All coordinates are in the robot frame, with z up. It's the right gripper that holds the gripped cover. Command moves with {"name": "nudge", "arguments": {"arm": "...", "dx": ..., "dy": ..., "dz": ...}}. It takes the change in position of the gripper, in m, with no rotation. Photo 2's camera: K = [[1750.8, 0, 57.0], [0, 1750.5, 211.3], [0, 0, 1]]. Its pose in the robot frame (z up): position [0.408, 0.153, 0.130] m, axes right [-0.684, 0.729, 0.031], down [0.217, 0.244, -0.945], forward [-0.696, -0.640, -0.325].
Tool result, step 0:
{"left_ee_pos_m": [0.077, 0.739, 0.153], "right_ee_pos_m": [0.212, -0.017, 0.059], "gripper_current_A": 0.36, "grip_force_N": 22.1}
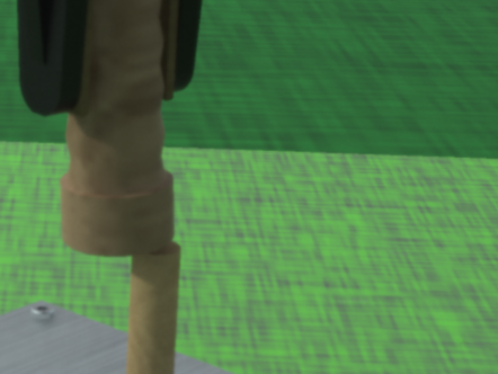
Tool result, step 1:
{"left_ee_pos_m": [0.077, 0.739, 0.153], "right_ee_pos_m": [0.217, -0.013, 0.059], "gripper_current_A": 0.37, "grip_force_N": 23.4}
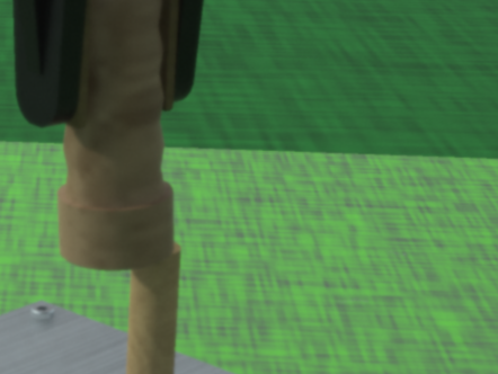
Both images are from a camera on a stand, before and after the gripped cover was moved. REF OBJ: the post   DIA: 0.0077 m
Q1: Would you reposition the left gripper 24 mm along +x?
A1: {"name": "nudge", "arguments": {"arm": "left", "dx": 0.024, "dy": 0.000, "dz": 0.000}}
